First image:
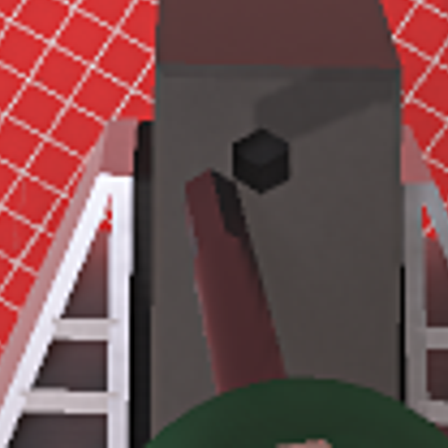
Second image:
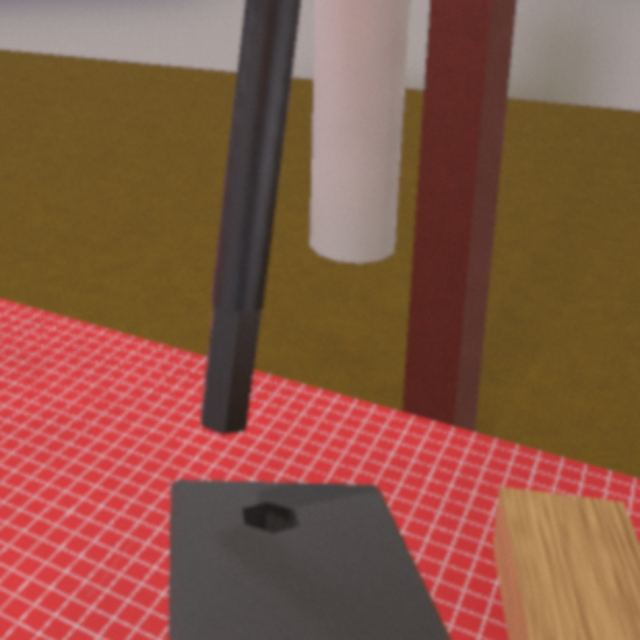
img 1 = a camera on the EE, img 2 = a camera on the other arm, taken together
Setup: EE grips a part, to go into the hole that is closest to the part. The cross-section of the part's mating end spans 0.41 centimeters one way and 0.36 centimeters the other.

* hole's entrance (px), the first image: [261, 161]
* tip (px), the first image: [209, 196]
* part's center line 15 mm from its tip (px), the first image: [234, 306]
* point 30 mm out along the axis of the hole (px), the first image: [282, 380]
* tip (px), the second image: [222, 425]
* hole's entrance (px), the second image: [270, 517]
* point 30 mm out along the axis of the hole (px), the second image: [281, 140]
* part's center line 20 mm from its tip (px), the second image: [252, 176]
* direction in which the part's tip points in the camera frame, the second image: [-0.10, 0.99, 0.14]
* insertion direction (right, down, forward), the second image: [-0.01, 0.99, 0.12]
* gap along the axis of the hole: 7 mm
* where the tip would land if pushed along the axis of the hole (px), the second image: [220, 512]
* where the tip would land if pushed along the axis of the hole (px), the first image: [208, 153]
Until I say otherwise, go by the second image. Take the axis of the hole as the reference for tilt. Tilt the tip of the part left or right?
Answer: Right
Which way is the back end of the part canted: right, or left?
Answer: It's canted right.
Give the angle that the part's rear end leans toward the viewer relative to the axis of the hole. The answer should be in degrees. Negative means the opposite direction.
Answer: 0.4
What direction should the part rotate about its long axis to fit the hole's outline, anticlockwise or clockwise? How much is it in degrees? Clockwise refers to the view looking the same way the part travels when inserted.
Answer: 0.0°
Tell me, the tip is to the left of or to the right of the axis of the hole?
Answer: left
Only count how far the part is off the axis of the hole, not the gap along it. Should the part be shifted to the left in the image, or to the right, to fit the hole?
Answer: It should be shifted to the right.
